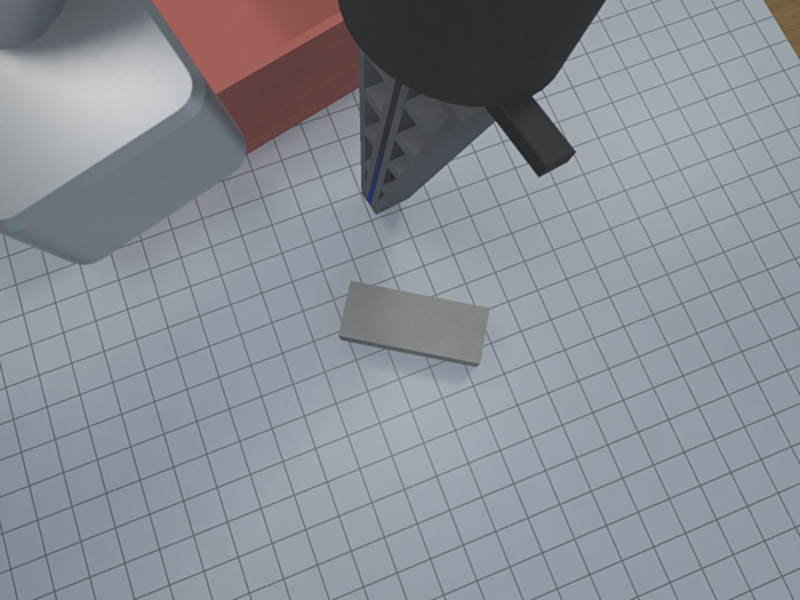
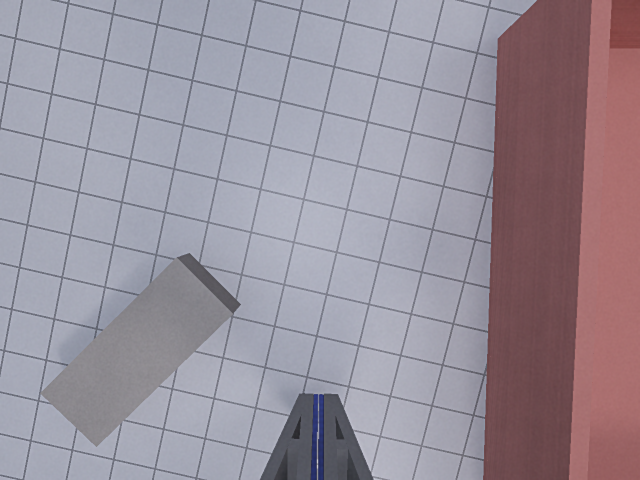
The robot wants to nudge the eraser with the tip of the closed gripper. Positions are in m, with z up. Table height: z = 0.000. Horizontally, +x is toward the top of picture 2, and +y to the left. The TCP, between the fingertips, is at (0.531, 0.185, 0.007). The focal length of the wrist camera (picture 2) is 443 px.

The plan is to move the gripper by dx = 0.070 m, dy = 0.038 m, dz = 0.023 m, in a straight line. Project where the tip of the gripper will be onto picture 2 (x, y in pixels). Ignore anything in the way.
(169, 190)

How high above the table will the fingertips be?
0.030 m

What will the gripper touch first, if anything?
Nothing
